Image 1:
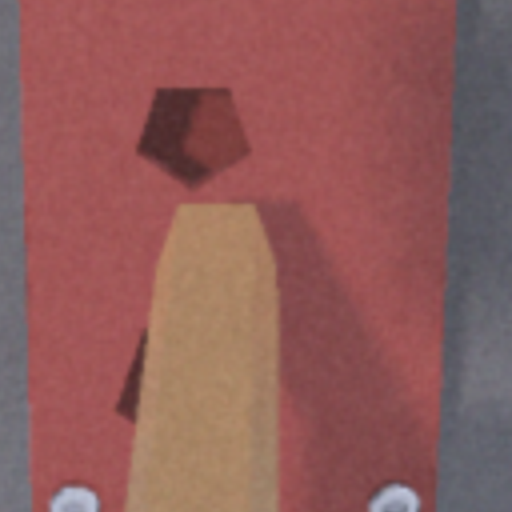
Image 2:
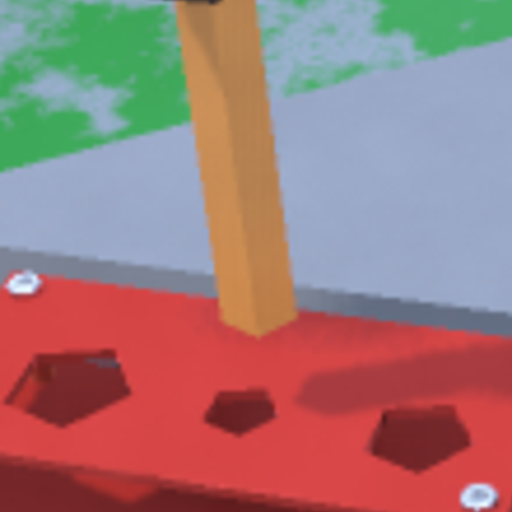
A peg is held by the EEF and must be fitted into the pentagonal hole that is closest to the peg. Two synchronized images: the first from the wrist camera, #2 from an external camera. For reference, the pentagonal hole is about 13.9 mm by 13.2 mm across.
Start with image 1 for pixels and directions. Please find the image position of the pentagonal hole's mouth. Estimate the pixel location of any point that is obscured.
(193, 134)

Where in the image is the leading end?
(216, 250)

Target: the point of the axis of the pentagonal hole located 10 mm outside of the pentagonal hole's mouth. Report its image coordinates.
(193, 167)

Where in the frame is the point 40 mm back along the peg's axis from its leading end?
(204, 457)

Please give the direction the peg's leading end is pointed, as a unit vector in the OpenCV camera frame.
[0.02, -0.28, 0.96]

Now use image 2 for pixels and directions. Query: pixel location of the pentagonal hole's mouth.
(240, 410)

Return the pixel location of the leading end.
(260, 312)

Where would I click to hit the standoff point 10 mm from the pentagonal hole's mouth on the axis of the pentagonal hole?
(233, 365)

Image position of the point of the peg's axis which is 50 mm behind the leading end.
(227, 75)

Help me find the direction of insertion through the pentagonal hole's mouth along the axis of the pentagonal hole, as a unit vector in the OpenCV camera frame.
[0.11, 0.80, 0.59]

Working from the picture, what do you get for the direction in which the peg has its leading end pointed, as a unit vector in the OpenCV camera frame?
[0.10, 0.77, 0.63]

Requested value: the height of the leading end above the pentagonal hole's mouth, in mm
20.7 mm

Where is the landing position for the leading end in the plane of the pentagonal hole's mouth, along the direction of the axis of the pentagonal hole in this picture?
(274, 405)

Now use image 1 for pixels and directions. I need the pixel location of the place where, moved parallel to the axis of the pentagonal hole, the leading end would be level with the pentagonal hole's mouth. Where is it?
(215, 177)

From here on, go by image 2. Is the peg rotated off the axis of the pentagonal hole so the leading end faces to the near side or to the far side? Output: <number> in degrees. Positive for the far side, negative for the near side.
+3

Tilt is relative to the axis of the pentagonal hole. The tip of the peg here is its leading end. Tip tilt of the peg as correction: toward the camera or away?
As correction, the tip should be tilted 3° toward the camera.

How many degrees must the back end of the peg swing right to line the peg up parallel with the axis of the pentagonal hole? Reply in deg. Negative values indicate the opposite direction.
0

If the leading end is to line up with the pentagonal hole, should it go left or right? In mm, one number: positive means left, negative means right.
+6.0
